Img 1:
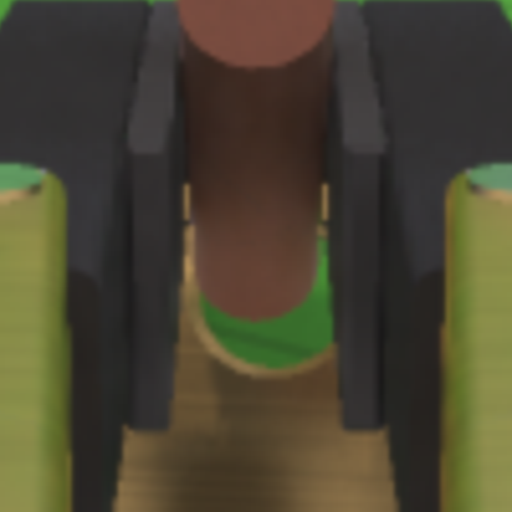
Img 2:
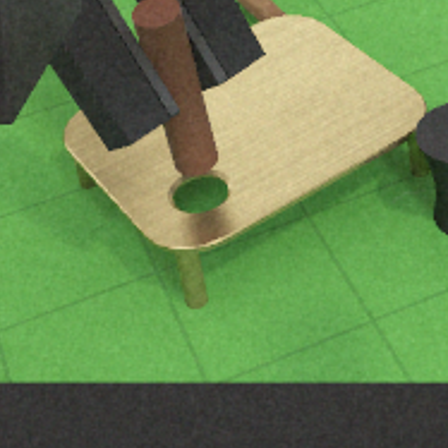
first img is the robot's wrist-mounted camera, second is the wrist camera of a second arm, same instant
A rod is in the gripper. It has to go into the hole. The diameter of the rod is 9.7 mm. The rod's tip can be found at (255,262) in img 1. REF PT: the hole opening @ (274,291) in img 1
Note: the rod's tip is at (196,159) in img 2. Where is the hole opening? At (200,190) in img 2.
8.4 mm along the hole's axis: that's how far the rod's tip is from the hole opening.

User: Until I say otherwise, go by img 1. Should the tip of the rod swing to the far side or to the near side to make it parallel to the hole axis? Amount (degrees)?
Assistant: 2.8° to the far side
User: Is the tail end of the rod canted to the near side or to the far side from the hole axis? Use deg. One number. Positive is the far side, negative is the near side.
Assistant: 2.8
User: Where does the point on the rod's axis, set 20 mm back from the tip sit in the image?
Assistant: (255,153)
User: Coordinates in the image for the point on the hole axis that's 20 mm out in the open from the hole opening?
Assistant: (249,210)
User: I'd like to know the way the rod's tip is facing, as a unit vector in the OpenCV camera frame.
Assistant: [0.00, 0.46, 0.89]
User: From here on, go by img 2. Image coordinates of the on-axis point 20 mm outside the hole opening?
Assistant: (185,118)
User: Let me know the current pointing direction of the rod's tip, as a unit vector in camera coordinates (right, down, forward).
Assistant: [0.12, 0.79, 0.59]
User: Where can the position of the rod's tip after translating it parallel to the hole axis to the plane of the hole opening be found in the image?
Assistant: (202,188)
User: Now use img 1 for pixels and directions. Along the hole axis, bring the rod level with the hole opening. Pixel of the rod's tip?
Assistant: (266,293)
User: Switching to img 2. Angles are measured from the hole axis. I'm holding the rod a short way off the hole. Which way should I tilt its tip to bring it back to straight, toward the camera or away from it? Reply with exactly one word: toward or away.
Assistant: toward
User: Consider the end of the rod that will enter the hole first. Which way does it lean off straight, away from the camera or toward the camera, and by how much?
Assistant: Away from the camera, 6.8°
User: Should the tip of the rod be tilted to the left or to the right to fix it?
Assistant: The tip should be tilted to the left.
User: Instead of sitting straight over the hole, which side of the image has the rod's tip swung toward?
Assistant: Right
